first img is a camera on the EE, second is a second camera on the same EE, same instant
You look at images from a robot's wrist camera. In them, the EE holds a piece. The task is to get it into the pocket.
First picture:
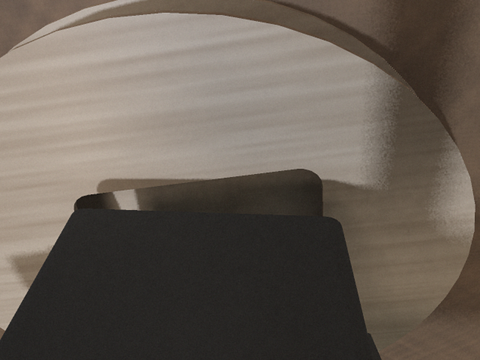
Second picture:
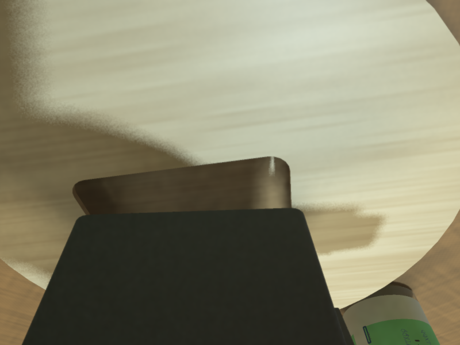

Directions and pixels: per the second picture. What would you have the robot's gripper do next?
Swing the piece's back end 3° to the left, pivoting on its leading end. Twist it 9° anticlockwise, as seen from its back end. Shift the piece 2.6 mm toward the viewer. Then slide it straight in.
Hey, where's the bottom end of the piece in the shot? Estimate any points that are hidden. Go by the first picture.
[210, 290]
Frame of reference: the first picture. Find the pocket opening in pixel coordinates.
[215, 265]
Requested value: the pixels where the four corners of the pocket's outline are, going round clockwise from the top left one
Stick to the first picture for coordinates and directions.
[65, 197], [322, 165], [325, 314], [144, 330]
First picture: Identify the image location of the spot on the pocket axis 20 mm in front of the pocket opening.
[210, 340]
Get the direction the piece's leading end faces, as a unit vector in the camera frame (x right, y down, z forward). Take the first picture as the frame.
[0.05, -0.62, 0.78]
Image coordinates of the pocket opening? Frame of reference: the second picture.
[198, 240]
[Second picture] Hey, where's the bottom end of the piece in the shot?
[197, 274]
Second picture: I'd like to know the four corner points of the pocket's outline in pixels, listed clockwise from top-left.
[64, 182], [289, 153], [294, 283], [139, 296]
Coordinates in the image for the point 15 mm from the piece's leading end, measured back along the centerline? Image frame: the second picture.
[196, 329]
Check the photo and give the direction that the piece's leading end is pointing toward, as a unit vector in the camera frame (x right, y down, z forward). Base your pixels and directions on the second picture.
[-0.05, -0.64, 0.77]
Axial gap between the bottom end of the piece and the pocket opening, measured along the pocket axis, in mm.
9.5 mm
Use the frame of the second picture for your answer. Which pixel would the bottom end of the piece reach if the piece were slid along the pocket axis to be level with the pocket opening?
[199, 246]
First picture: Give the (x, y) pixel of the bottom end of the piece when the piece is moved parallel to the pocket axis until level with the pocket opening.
[212, 258]
